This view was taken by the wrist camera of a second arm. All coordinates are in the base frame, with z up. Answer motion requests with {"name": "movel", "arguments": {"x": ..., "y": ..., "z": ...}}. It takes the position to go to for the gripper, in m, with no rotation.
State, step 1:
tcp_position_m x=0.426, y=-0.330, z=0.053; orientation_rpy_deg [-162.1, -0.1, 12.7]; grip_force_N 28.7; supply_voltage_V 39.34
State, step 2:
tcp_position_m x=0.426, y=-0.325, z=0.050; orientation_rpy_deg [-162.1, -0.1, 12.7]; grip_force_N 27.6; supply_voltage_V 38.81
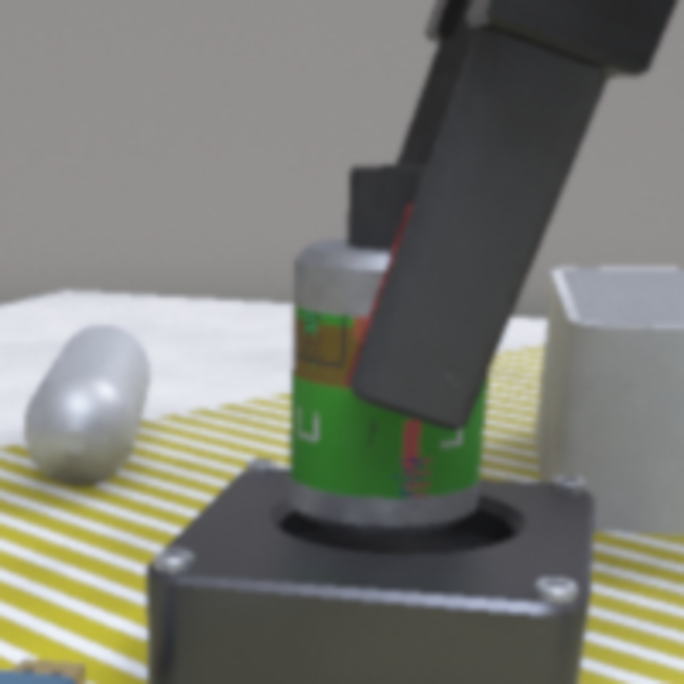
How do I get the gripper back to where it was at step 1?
{"name": "movel", "arguments": {"x": 0.426, "y": -0.330, "z": 0.053}}
